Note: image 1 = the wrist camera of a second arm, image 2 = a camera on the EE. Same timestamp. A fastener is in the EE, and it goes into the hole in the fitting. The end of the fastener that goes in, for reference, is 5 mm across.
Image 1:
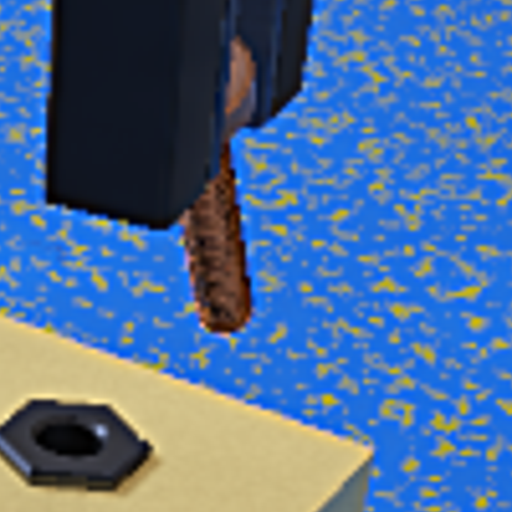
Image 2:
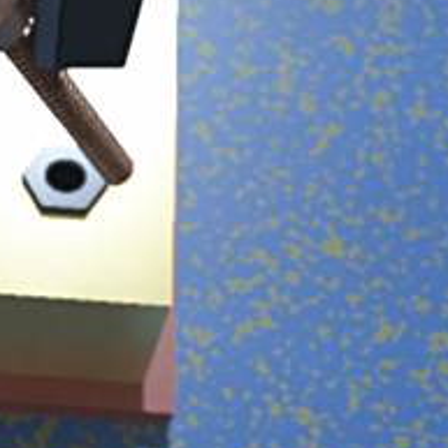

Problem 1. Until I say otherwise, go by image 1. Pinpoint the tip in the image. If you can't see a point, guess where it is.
(224, 310)
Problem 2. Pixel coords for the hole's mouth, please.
(70, 435)
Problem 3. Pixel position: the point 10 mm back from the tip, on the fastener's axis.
(215, 249)
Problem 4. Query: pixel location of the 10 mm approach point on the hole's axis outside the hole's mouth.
(80, 335)
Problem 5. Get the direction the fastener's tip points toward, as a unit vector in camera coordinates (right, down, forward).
[0.21, 0.56, 0.80]
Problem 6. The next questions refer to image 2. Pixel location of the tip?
(121, 173)
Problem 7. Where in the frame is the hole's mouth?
(65, 175)
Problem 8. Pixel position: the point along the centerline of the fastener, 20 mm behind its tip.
(51, 82)
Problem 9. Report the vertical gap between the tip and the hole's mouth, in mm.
12.8 mm
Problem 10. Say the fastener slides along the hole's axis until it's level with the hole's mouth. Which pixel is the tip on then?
(108, 231)
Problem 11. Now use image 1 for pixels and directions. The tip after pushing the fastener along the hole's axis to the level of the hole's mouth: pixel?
(207, 439)
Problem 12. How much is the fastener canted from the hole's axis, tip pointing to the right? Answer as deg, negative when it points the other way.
9
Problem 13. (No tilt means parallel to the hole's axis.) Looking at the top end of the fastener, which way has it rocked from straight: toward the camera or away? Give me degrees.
Toward the camera, 33°
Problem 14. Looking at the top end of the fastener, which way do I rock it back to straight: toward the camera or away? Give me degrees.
Away from the camera, 33°
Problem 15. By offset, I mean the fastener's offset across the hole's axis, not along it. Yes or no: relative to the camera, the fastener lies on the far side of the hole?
Yes
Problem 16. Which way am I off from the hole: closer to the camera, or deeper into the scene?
Deeper into the scene.
